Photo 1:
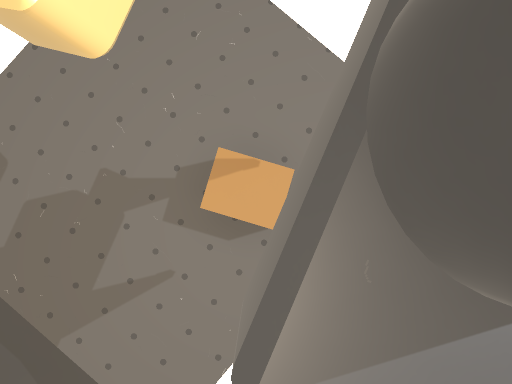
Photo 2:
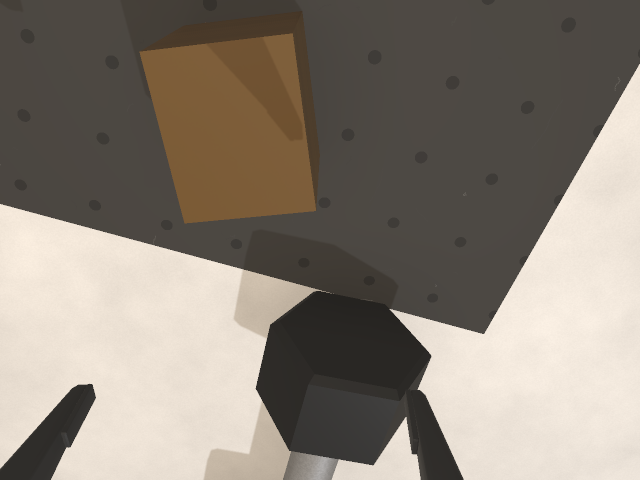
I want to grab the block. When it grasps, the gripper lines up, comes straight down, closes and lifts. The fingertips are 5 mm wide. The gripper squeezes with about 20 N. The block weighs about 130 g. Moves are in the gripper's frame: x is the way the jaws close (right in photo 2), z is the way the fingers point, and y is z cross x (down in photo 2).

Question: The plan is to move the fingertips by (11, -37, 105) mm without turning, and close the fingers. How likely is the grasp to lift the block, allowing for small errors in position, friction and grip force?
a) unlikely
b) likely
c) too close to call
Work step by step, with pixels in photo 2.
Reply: Open fingertips: (210, 113) and (409, 114)
Their height above the table: 20 mm
Way in: a finger hits the block at (187, 149).
Answer: a
